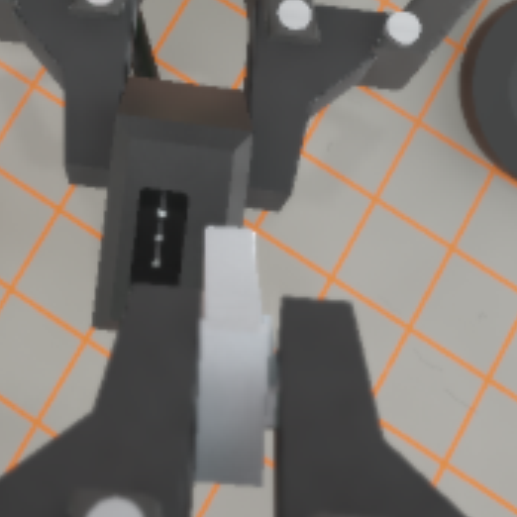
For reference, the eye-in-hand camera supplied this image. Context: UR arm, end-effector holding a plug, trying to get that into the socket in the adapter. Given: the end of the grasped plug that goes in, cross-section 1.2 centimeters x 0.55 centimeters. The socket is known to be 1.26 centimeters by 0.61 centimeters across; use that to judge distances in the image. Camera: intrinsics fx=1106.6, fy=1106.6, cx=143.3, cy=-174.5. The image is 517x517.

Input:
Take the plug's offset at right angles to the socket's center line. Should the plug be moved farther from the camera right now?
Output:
No

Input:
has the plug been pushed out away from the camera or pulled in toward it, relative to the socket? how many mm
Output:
pushed out away from the camera, 1.6 mm

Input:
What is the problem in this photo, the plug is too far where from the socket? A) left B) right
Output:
B

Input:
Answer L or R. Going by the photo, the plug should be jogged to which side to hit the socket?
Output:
L

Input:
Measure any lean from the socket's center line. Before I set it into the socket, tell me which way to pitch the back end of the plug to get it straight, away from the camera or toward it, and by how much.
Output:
Toward the camera by 2°

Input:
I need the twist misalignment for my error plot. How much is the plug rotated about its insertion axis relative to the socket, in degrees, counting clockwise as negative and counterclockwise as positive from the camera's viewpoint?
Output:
4°
